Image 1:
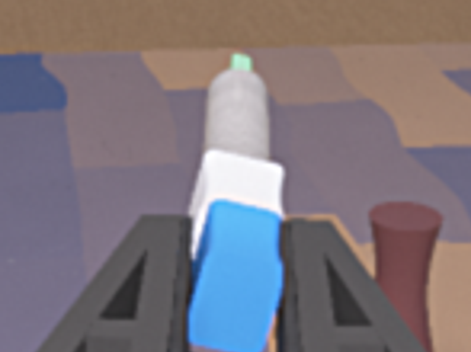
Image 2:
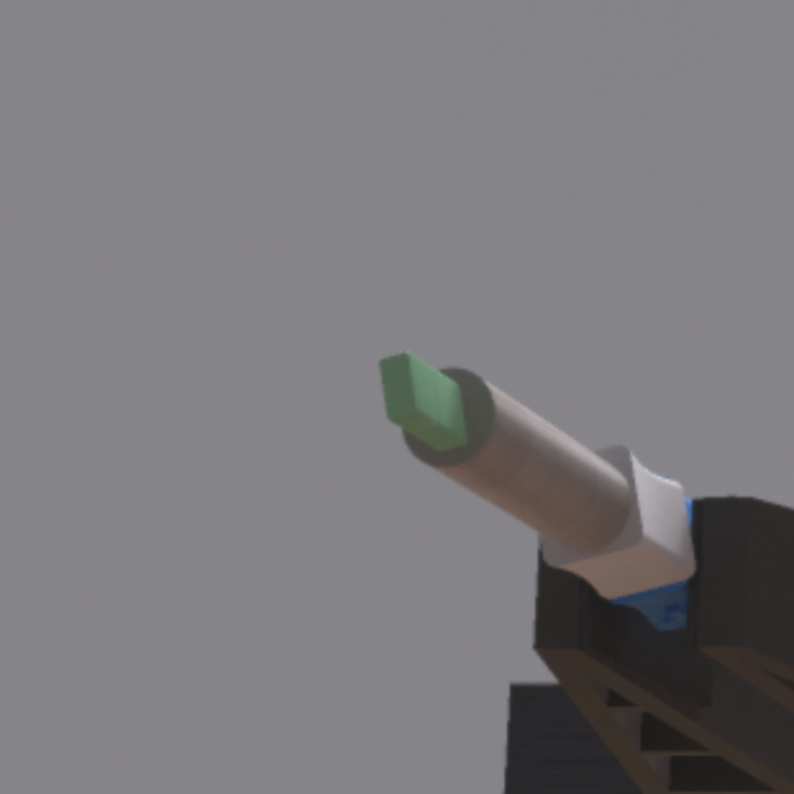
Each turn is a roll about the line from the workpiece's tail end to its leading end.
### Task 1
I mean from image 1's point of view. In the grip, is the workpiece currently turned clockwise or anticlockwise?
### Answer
Clockwise
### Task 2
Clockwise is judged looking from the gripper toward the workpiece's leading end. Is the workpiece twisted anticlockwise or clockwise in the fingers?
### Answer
Clockwise
